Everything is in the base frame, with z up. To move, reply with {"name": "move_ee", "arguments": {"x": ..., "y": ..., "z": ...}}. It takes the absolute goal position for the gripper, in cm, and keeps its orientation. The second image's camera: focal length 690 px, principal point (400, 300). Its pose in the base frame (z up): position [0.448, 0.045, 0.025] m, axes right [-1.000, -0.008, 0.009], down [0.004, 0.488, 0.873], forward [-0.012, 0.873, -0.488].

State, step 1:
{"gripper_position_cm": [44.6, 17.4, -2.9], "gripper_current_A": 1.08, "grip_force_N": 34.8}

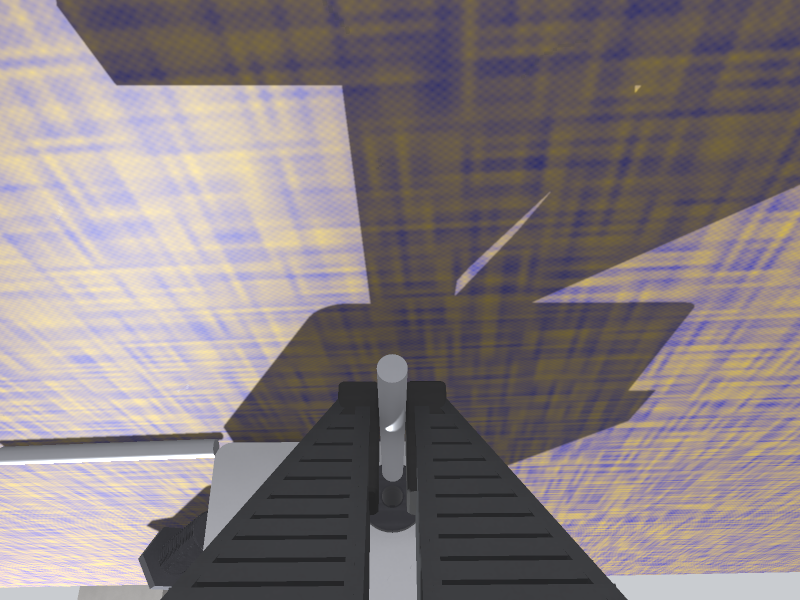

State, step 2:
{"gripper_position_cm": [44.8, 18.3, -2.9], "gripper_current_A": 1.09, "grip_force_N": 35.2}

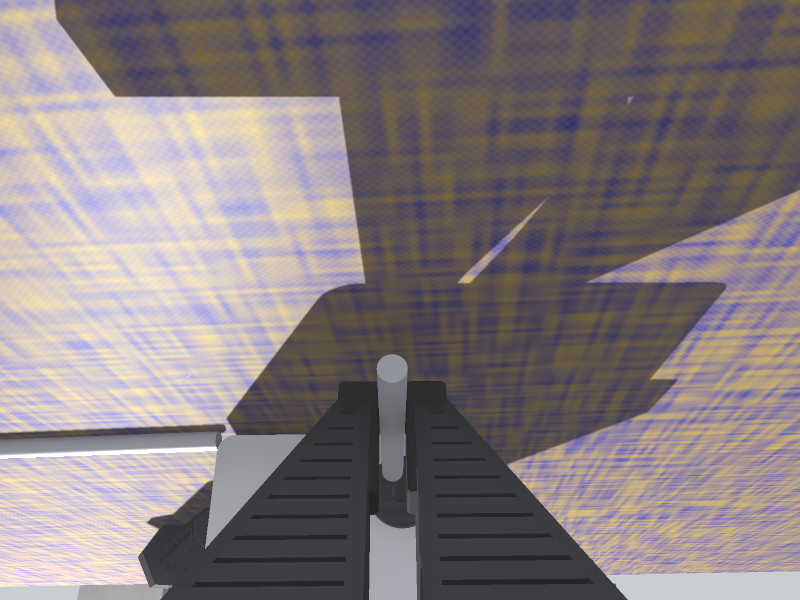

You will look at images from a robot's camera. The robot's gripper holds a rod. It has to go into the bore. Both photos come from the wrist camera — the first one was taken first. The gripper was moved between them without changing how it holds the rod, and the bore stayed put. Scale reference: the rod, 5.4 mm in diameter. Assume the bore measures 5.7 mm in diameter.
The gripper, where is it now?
[44.8, 18.3, -2.9]

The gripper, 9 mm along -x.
{"name": "move_ee", "arguments": {"x": 43.9, "y": 18.3, "z": -2.9}}

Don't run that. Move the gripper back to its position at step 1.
{"name": "move_ee", "arguments": {"x": 44.6, "y": 17.4, "z": -2.9}}
